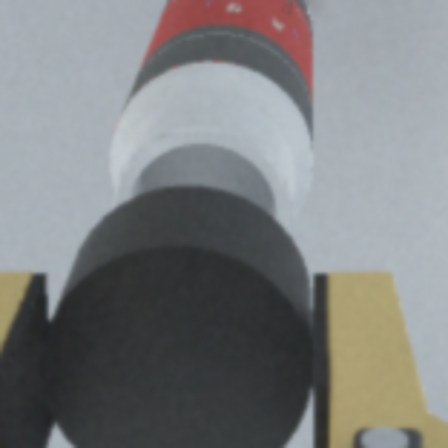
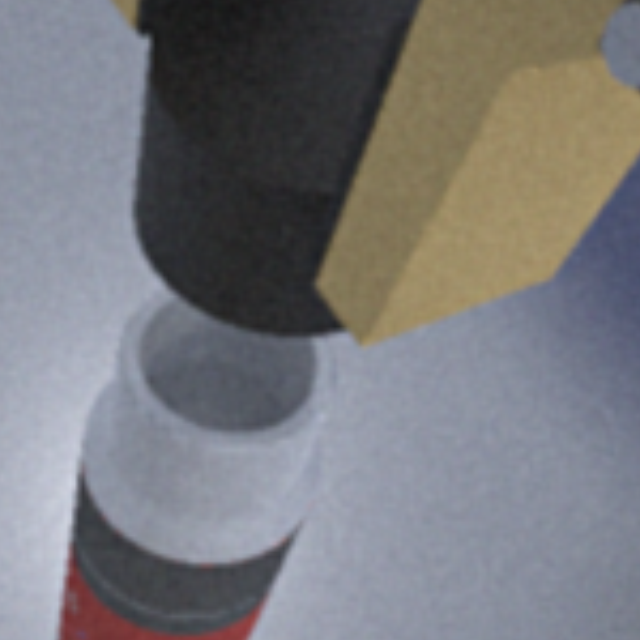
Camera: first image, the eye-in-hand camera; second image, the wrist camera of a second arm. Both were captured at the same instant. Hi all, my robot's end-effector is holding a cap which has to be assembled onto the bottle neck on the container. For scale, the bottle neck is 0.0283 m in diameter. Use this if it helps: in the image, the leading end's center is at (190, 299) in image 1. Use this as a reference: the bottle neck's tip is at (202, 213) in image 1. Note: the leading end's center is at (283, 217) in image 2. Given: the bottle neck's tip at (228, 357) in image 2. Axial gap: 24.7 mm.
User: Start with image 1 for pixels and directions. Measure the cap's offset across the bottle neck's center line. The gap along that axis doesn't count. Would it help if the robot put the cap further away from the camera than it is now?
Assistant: No

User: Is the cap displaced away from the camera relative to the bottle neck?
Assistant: Yes

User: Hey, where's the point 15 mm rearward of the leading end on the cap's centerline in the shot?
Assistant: (181, 347)

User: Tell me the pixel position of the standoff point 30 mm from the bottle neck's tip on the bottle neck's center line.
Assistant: (185, 300)

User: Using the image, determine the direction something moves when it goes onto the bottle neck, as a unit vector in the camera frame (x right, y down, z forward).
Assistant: [0.00, -0.29, 0.96]

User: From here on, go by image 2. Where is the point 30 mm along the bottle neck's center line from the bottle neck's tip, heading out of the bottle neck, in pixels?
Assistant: (275, 190)

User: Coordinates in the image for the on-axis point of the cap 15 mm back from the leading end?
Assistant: (308, 115)

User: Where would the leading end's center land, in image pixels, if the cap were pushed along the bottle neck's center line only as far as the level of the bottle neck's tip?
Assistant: (243, 351)

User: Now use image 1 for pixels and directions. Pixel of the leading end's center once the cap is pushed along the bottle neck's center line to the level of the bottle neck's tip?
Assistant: (203, 227)
